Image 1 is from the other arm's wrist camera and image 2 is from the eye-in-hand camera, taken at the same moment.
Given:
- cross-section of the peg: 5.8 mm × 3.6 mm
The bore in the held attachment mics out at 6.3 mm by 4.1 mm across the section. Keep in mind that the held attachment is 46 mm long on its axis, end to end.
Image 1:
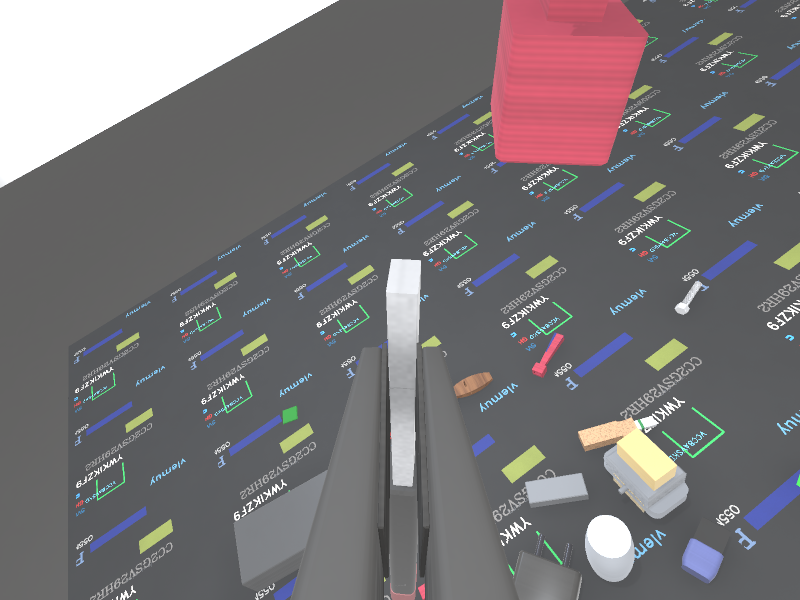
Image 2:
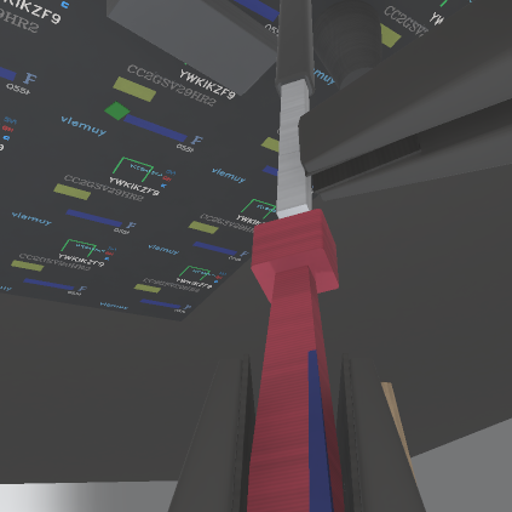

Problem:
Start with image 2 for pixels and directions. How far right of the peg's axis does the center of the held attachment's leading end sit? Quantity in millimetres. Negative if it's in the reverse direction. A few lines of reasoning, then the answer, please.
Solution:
Leading end at [295, 235], peg at [294, 215]
Gap along the axis ≈ 19.8 mm
Pushed straight on, it lands at [295, 159]
Its miss has a component of 1.2 px right
Scale that way ≈ 5.67 px/mm
Offset = 1.2 / 5.67 = 0.2 mm
Final answer: 0.2

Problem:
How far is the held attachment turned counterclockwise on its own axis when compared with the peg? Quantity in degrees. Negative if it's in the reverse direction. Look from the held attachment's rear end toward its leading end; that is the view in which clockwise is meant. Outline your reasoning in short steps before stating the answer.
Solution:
Across its leading end, its midline runs from [262, 244] to [329, 227]
Matched to the peg, that would run from [262, 244] to [329, 227]
So it's rolled about 0°
Final answer: 0

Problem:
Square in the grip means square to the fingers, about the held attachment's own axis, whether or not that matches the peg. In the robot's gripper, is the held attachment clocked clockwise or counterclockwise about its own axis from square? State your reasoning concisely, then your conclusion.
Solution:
Across its leading end, its midline runs from [262, 244] to [329, 227]
Square in the fingers, that would run from [260, 236] to [330, 235]
So it's rolled about 19° counterclockwise
Final answer: Counterclockwise

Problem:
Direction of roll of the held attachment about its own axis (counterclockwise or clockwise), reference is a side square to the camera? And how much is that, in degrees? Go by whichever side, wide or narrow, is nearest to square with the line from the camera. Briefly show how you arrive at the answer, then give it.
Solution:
Across its leading end, its midline runs from [262, 244] to [329, 227]
Square to the camera, that would run from [260, 236] to [330, 235]
So it's rolled about 19° counterclockwise
Final answer: Counterclockwise, 19 degrees

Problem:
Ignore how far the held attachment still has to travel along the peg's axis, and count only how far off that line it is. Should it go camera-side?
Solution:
No.

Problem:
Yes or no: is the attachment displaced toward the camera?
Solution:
Yes
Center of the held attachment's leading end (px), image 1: [543, 133]
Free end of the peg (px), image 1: [404, 275]
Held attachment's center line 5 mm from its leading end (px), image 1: [557, 66]
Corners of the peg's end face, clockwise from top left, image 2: [275, 212], [306, 203], [312, 218], [282, 226]
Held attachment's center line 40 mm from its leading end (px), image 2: [297, 505]
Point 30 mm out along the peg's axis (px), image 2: [293, 343]
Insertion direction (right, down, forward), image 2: [0.00, -0.71, 0.71]
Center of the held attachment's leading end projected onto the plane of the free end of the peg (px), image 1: [505, 308]
